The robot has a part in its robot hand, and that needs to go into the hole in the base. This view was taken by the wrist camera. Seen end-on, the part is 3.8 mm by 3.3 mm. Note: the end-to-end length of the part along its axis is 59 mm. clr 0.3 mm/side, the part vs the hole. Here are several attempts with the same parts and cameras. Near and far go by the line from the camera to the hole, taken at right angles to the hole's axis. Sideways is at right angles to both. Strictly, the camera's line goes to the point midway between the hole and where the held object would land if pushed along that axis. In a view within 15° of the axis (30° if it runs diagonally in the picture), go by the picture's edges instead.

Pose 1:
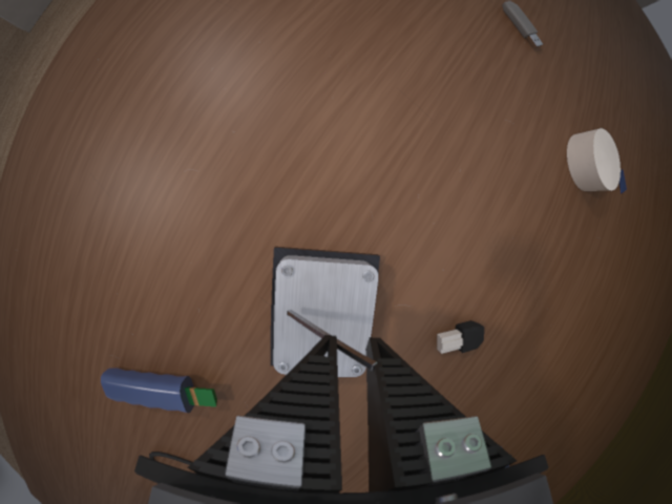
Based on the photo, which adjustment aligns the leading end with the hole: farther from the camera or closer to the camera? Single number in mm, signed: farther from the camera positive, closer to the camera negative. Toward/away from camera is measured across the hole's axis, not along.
3.0

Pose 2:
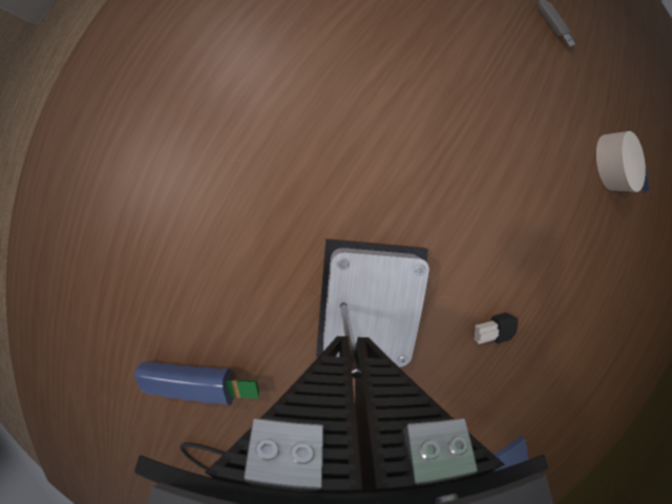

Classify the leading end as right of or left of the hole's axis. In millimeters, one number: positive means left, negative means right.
0.0

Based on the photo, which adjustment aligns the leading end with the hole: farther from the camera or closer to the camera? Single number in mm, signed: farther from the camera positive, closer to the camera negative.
0.0

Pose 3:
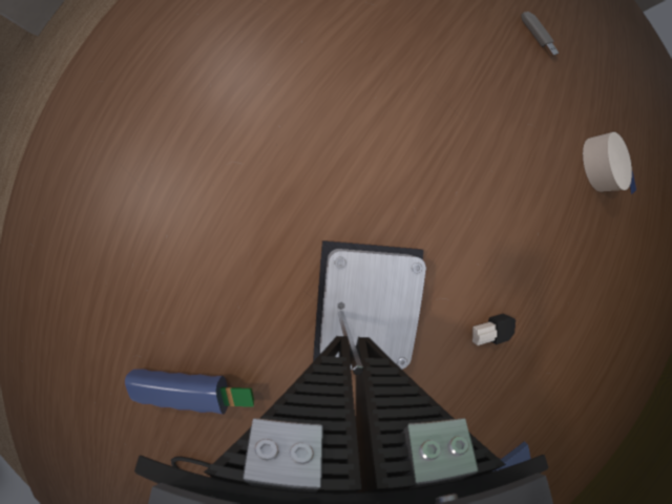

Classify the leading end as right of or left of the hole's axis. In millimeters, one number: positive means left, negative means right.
1.4

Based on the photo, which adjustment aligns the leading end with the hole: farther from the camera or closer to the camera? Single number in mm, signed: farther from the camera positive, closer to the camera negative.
-3.7

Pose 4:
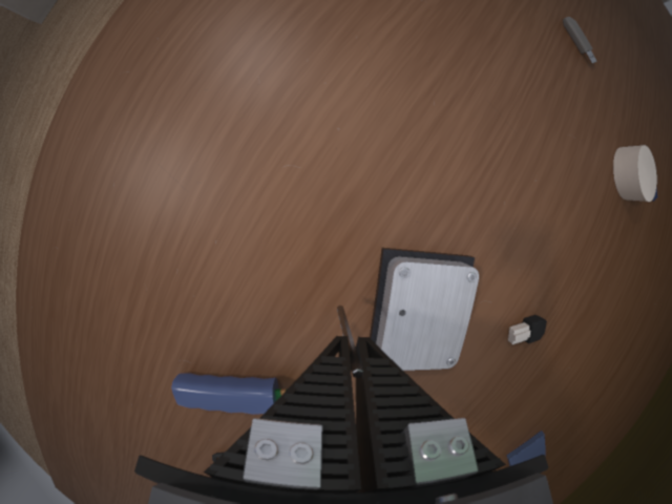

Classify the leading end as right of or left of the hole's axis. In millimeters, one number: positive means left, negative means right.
29.3

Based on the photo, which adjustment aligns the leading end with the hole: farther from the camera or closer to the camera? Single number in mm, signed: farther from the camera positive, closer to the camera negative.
18.3

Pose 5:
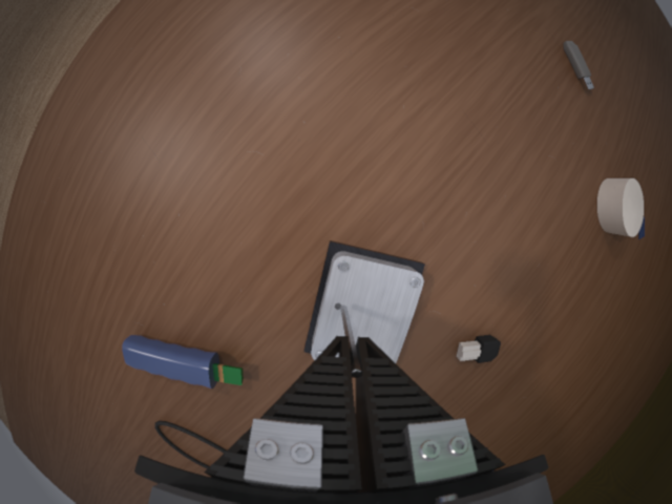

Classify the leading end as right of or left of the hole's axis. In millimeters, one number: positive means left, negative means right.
-2.8

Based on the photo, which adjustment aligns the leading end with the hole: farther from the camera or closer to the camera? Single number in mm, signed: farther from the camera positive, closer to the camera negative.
1.9

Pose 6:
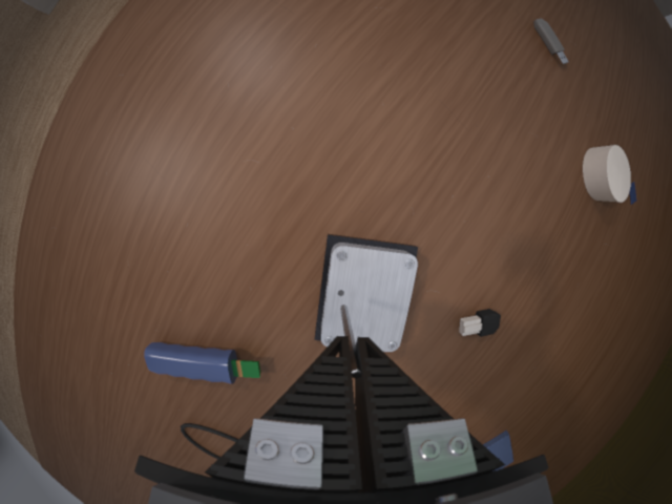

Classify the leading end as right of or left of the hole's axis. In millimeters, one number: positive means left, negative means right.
-0.1

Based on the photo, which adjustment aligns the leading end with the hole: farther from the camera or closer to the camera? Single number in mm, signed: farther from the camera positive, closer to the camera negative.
0.1

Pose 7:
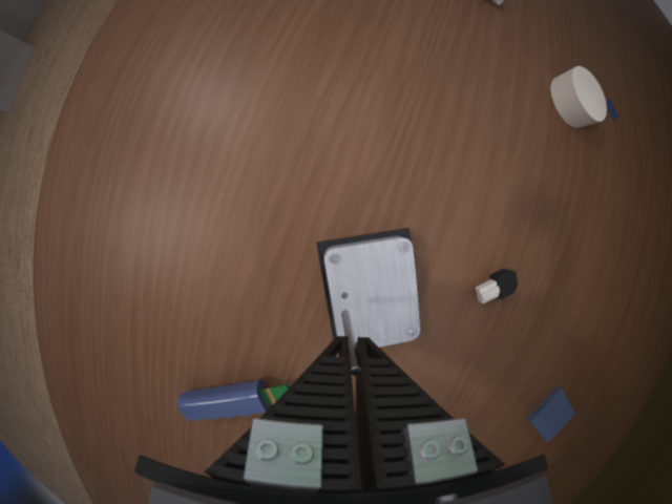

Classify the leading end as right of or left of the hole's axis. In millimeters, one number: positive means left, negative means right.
1.7

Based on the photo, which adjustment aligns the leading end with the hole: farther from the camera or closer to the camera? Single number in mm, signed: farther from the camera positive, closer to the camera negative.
-2.9

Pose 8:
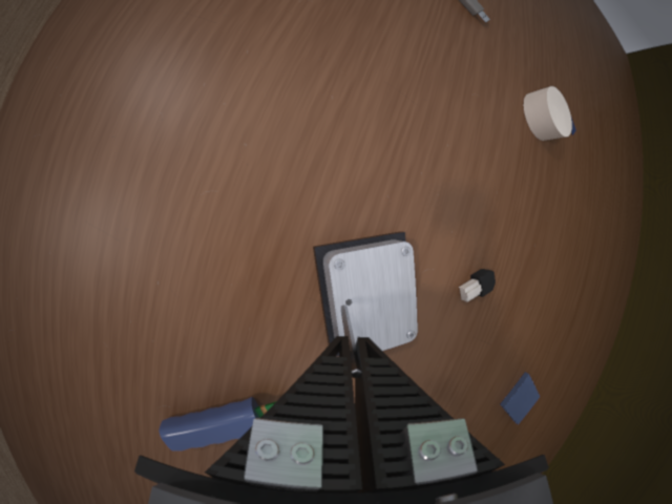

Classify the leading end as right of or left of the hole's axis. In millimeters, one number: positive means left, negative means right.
6.7

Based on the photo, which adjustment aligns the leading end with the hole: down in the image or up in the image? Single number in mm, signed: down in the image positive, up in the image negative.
1.4
